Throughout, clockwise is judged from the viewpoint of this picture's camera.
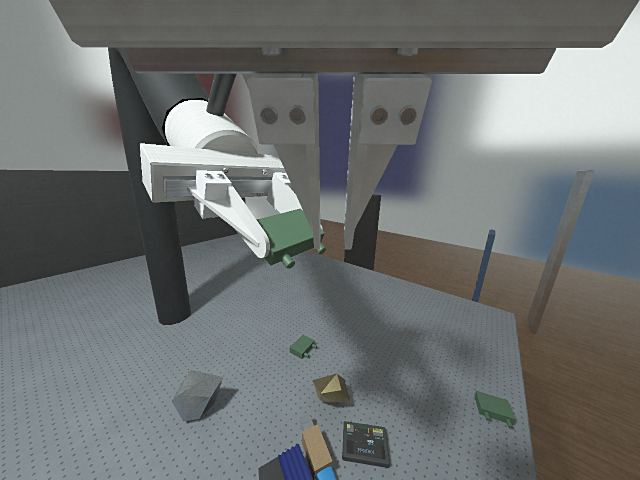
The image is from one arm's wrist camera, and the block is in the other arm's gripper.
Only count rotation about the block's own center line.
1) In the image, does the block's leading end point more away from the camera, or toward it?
Toward
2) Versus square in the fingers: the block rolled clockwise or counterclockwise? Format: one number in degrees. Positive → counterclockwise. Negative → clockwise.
7.3
